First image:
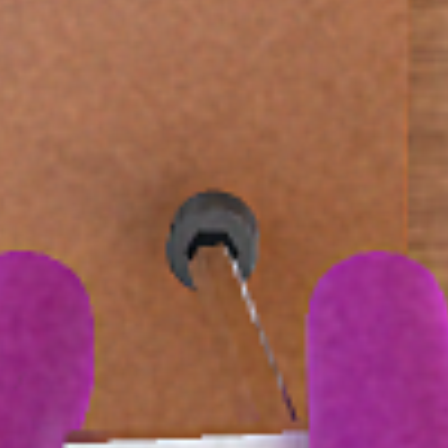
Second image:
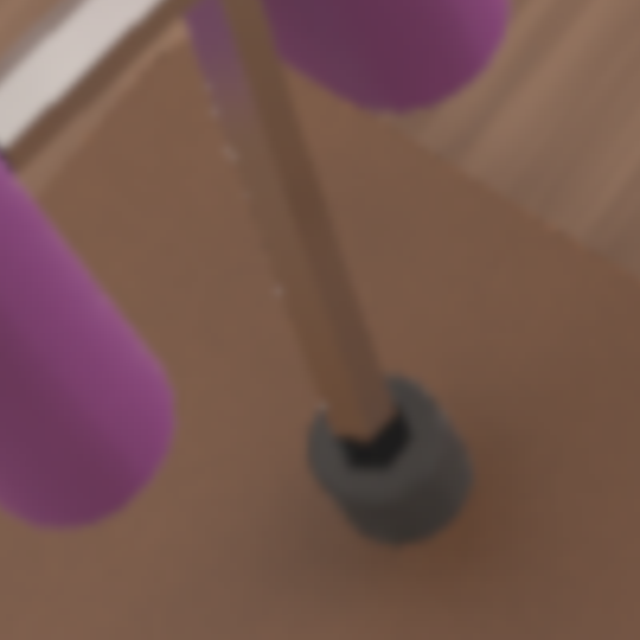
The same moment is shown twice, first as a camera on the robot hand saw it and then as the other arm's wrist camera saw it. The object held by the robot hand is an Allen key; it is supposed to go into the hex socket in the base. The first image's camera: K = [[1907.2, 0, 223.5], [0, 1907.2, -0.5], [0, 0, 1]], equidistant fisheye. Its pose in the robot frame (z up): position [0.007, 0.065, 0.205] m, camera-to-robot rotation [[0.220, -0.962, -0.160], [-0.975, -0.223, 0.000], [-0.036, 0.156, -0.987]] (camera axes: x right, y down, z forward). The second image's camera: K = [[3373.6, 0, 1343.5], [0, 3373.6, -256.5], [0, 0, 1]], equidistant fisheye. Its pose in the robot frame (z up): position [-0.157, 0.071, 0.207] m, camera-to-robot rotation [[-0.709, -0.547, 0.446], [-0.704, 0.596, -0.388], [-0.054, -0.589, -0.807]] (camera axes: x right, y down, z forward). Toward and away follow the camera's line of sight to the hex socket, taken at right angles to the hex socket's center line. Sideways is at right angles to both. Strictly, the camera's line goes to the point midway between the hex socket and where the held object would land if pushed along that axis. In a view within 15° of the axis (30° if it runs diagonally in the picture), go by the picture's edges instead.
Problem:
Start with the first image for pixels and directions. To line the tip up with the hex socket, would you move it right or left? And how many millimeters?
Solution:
left, 0.2 mm

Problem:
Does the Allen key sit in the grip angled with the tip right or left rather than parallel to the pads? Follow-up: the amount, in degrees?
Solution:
left, 9 degrees

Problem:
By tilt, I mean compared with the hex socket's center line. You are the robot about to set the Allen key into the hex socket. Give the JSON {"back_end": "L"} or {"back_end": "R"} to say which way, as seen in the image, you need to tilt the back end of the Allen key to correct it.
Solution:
{"back_end": "L"}
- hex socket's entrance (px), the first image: (211, 252)
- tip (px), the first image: (212, 264)
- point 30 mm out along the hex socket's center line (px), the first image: (197, 353)
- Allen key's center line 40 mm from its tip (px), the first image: (268, 423)
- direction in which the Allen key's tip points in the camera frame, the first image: [-0.12, -0.18, 0.98]
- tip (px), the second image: (359, 410)
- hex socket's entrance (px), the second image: (373, 436)
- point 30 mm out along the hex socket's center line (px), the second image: (213, 207)
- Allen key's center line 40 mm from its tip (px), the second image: (220, 5)
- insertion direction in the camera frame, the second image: [0.05, 0.59, 0.81]
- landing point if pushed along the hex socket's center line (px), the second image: (377, 435)
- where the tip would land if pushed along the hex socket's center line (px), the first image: (213, 253)
